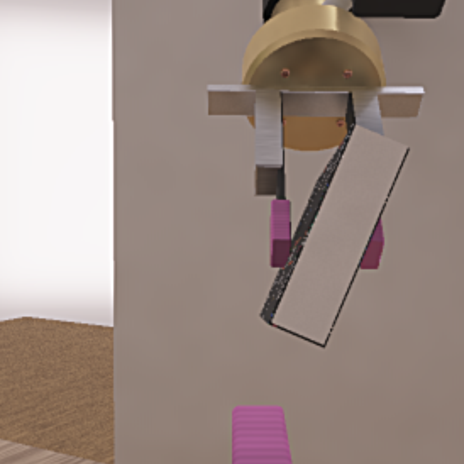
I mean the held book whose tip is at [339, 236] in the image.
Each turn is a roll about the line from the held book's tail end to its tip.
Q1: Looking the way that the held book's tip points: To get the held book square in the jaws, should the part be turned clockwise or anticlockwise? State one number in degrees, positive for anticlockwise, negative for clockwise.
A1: -22
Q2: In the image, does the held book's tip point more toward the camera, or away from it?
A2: toward
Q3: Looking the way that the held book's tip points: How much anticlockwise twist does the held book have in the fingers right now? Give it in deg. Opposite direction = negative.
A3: 22
